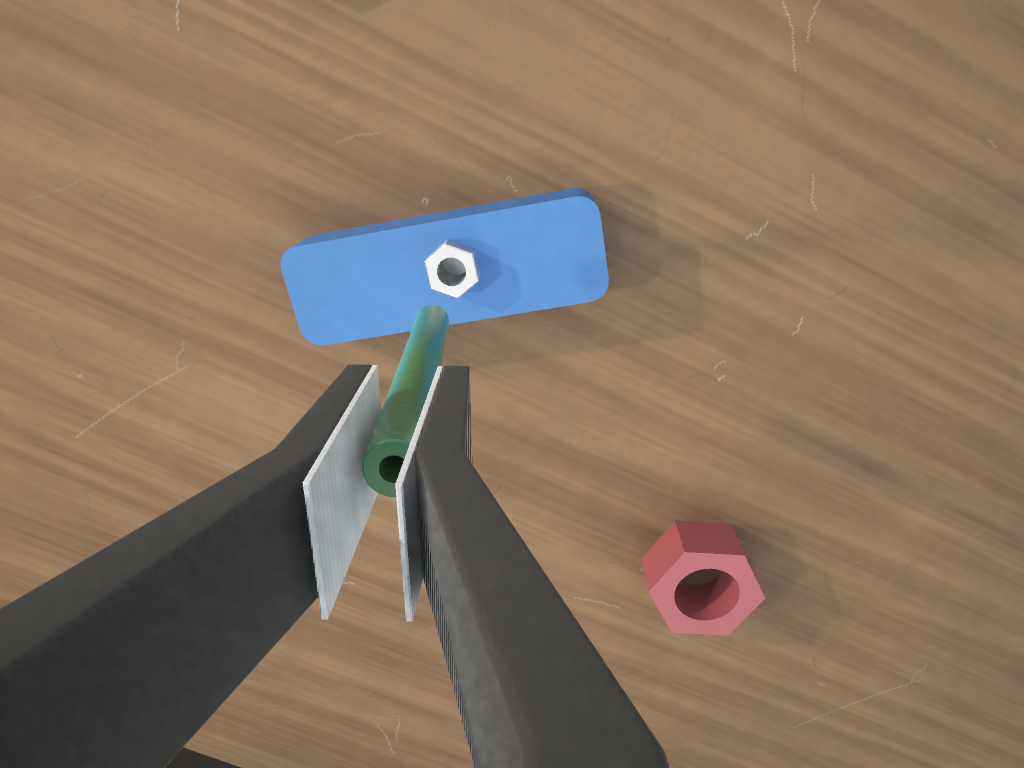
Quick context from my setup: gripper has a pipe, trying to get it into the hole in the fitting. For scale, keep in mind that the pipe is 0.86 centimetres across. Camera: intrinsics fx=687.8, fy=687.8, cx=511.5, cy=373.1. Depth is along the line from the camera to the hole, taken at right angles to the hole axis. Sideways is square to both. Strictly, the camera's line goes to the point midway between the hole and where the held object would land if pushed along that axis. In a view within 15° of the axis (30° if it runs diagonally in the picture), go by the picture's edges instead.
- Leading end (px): [432, 320]
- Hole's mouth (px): [451, 272]
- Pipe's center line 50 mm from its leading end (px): [418, 375]
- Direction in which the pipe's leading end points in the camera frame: [-0.05, -0.29, 0.96]
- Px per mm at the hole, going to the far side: 3.1
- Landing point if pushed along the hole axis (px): [448, 286]
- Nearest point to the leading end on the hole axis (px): [436, 304]
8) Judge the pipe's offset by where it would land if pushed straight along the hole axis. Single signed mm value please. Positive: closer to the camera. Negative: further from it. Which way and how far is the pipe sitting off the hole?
-4.5
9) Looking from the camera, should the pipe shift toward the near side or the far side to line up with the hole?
Near side
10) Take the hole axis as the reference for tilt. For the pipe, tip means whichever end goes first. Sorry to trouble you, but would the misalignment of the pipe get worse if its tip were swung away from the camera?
Yes
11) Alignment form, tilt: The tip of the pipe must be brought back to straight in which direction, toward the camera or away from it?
The tip must be brought back 7° toward the camera.
